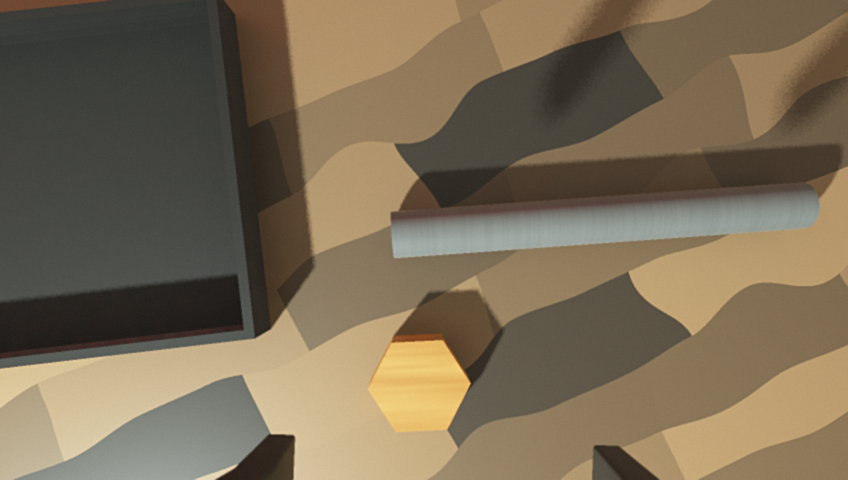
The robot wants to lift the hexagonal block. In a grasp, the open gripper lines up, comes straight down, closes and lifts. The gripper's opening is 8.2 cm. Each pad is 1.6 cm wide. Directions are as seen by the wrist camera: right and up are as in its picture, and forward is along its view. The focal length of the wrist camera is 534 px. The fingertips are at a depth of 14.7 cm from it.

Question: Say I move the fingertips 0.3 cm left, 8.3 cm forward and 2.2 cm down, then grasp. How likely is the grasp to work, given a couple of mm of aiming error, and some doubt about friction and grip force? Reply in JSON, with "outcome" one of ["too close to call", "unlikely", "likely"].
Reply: {"outcome": "unlikely"}

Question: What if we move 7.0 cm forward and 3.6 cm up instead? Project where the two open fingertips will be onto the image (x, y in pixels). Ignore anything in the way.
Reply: (336, 303) and (537, 310)

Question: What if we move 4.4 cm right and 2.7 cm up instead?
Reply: (455, 365) and (752, 375)

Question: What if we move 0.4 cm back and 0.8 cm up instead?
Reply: (290, 441) and (597, 451)

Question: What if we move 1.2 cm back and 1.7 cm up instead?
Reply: (282, 416) and (607, 427)

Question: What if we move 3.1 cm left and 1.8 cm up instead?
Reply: (181, 398) and (480, 409)
